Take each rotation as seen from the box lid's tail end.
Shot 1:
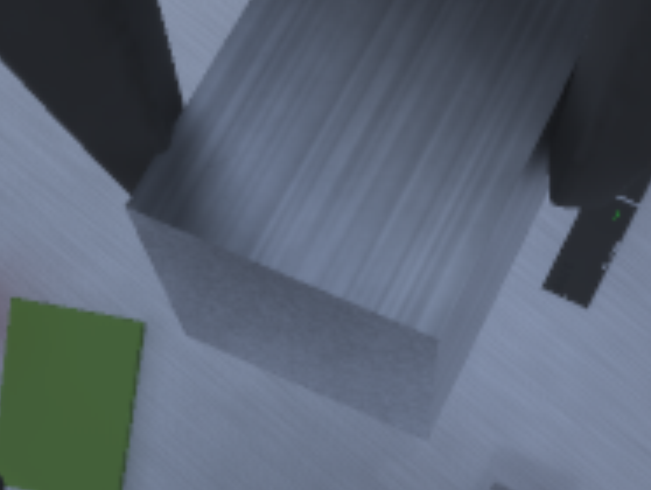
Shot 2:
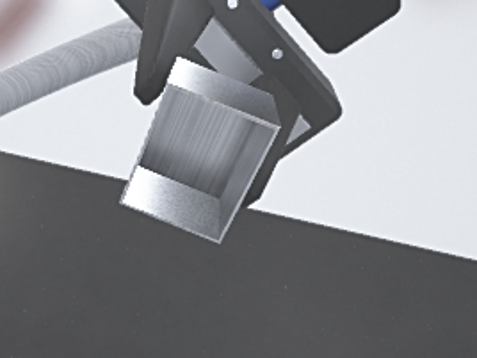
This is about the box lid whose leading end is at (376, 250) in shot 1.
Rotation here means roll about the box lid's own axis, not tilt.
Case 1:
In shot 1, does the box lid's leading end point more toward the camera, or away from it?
Away
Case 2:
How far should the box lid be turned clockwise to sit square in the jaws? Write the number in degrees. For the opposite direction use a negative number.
-26
